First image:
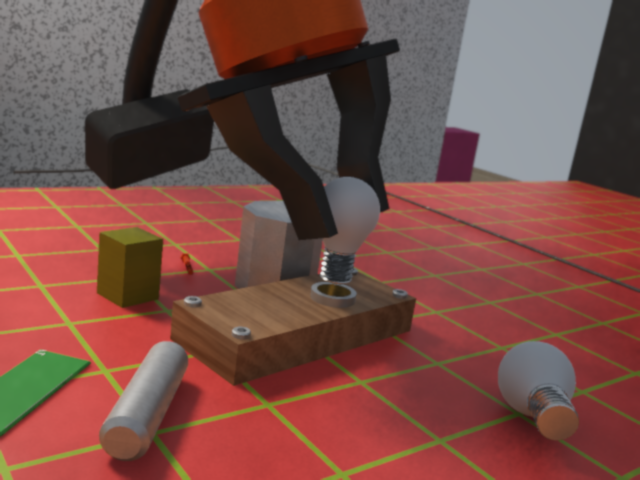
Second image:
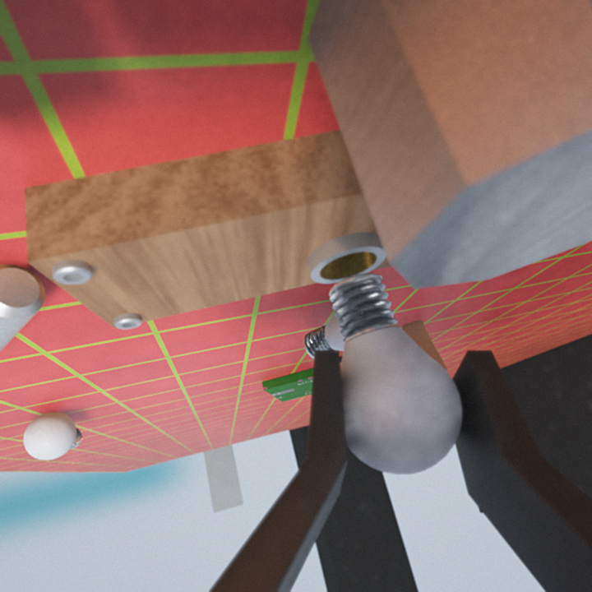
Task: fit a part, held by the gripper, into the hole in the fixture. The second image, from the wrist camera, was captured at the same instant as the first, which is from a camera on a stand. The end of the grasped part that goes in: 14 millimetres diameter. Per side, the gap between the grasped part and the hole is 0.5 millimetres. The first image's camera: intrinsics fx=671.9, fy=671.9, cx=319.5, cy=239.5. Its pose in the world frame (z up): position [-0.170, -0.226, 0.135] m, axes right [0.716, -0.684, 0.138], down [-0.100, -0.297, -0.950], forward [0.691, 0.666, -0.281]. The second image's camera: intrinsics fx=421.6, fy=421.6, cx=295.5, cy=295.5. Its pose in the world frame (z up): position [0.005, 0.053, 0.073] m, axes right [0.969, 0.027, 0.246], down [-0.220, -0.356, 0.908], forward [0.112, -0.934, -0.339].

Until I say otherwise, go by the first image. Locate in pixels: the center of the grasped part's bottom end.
[335, 278]
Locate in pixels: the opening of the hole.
[334, 290]
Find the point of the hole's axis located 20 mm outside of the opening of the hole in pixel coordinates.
[340, 246]
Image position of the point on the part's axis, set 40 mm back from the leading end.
[350, 188]
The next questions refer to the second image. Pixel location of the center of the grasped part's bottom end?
[354, 284]
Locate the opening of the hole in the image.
[348, 266]
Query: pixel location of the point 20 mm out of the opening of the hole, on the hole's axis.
[372, 341]
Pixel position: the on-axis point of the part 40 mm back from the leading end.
[410, 450]
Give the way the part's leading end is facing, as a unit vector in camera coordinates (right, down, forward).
[-0.26, -0.91, 0.34]
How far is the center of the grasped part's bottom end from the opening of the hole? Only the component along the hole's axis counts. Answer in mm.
5.2 mm
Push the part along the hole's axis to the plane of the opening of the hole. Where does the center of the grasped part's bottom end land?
[348, 266]
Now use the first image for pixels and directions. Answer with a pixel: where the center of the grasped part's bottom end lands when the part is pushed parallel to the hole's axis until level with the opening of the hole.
[334, 290]
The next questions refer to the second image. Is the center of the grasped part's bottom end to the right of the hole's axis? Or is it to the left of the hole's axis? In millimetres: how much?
Right, 0.1 mm
